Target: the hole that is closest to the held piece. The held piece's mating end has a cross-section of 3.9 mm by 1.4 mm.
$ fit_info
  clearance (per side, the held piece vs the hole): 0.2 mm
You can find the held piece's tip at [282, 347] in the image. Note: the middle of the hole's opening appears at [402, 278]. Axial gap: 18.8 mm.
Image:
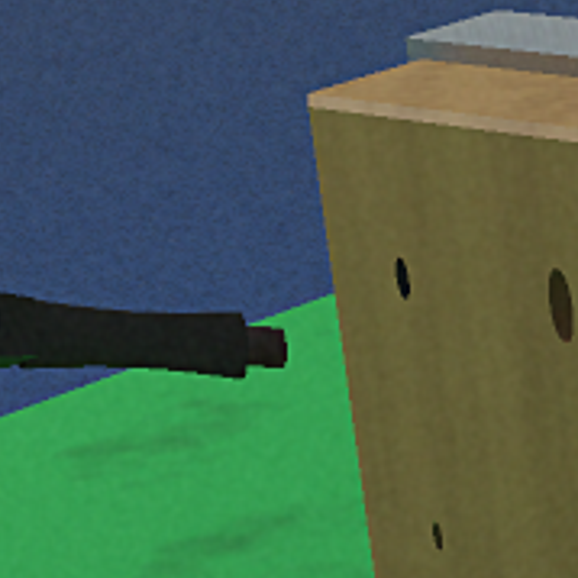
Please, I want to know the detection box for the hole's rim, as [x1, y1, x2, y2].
[395, 257, 409, 299]
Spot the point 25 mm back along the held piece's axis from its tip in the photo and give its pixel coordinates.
[41, 334]
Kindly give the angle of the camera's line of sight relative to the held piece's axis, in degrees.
56°
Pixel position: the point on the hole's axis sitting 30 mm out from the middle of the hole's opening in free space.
[148, 370]
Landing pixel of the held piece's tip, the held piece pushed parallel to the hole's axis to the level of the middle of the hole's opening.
[437, 290]
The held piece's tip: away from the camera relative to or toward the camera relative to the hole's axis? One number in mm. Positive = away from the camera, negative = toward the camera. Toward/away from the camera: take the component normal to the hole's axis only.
-4.6
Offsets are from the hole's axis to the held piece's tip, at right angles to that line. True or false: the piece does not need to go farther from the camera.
False
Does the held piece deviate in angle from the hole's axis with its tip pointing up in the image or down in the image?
down
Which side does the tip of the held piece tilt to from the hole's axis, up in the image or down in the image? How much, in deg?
down, 20°
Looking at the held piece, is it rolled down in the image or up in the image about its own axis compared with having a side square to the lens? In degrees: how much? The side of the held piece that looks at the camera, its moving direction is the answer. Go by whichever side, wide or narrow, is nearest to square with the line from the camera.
Hard to tell from this view: somewhere between 24° up and 7° down. I'd look again from closer, or from another side.
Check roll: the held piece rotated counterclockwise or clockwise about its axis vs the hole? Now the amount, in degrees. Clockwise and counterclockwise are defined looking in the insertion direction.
Hard to tell from this view: probably between 5° clockwise and 27° counterclockwise. A closer look or another angle would help.
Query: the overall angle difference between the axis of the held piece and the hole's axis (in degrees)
20°
